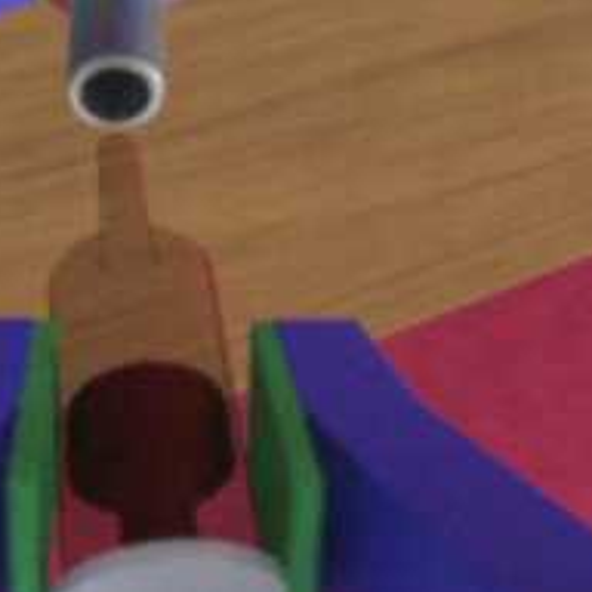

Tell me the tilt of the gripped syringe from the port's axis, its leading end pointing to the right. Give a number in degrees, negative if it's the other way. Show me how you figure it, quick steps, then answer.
Leading end at [116, 147]
50 mm back along its center line: [155, 500]
If it were straight, that would be at [116, 527]
The difference has a component of 38.0 px to the right
At about 10.98 px/mm, that's 38.0 / 10.98 = 3.5 mm
Its back end leans asin(3.5 / 50) = 4° that way, so its leading end points to the left
Answer: -4

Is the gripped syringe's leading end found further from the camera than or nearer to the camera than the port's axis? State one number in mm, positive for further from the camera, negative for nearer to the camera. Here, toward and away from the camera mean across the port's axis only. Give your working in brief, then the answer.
Leading end at [116, 147], port at [115, 95]
Gap along the axis ≈ 3.0 mm
Pushed straight in, it lands at [116, 129]
Its miss has a component of 34.0 px further from the camera
Scale that way ≈ 6.24 px/mm
Offset = 34.0 / 6.24 = 5.4 mm
Answer: +5.4

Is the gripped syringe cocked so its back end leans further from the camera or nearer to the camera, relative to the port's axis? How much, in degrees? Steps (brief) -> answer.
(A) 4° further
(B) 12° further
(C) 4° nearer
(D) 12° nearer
If it were straight, the gripped syringe would be seen about 44° from end-on
It's seen about 40° from end-on
Its back end leans 44 - 40 = 4° nearer to the camera, so its leading end points further from the camera
Answer: C

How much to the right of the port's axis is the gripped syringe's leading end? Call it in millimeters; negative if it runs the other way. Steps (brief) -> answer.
Leading end at [116, 147], port at [115, 95]
Gap along the axis ≈ 3.0 mm
Pushed straight in, it lands at [116, 129]
Its miss has a component of 1.4 px to the right
Scale that way ≈ 8.51 px/mm
Offset = 1.4 / 8.51 = 0.2 mm
Answer: +0.2

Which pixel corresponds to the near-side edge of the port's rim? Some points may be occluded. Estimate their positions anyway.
[115, 67]

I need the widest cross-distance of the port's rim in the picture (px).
74 px

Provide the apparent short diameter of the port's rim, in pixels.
55 px

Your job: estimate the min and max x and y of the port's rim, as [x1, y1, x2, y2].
[78, 67, 152, 122]

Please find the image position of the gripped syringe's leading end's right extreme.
[136, 146]

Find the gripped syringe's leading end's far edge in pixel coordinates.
[116, 162]

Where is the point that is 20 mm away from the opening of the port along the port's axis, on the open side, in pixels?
[115, 223]

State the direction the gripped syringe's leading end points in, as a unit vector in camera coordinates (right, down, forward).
[-0.07, -0.67, 0.74]

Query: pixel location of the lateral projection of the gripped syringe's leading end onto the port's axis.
[115, 113]
